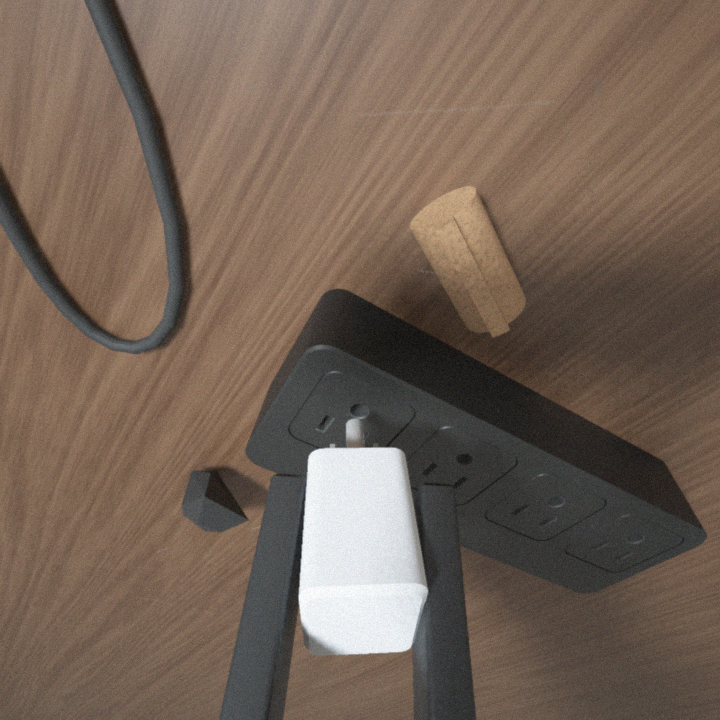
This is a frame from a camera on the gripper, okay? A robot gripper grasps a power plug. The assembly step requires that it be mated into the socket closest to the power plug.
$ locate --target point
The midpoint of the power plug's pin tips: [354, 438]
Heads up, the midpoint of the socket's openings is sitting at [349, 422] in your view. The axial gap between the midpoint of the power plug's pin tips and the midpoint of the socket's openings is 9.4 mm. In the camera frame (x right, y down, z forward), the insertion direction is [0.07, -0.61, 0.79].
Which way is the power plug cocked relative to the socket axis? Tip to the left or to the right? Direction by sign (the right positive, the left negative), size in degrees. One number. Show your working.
Tip at [354, 438]
50 mm back along its center line: [362, 622]
If it were straight, that would be at [329, 626]
The difference has a component of 32.0 px to the right
At about 5.01 px/mm, that's 32.0 / 5.01 = 6.4 mm
Its rear end leans asin(6.4 / 50) = 7° that way, so its tip points to the left
=> -7
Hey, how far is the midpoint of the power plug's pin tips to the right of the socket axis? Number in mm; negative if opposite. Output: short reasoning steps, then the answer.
Tip at [354, 438], socket at [349, 422]
Gap along the axis ≈ 9.4 mm
Pushed straight in, it lands at [357, 415]
Its miss has a component of 6.2 px to the right
Scale that way ≈ 3.2 px/mm
Offset = 6.2 / 3.2 = 1.9 mm
=> 1.9
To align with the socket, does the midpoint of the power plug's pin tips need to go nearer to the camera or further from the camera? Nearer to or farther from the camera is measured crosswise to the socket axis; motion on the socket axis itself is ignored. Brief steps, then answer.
Tip at [354, 438], socket at [349, 422]
Gap along the axis ≈ 9.4 mm
Pushed straight in, it lands at [357, 415]
Its miss has a component of 8.3 px nearer to the camera
Scale that way ≈ 2.25 px/mm
Offset = 8.3 / 2.25 = 3.7 mm
=> Further
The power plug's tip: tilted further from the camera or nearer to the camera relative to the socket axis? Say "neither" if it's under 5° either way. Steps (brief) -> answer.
If it were straight, the power plug would be seen about 48° from end-on
It's seen about 46° from end-on
Its rear end leans 48 - 46 = 2° nearer to the camera, so its tip points further from the camera
=> neither
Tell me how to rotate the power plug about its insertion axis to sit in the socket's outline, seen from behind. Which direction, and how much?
Clockwise, 27 degrees
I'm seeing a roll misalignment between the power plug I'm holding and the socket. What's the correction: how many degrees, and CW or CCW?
27° CW
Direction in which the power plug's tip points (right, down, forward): [-0.06, -0.59, 0.81]
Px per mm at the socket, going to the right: 3.2
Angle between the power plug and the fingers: 13°
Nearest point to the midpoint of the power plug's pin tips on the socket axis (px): [346, 445]
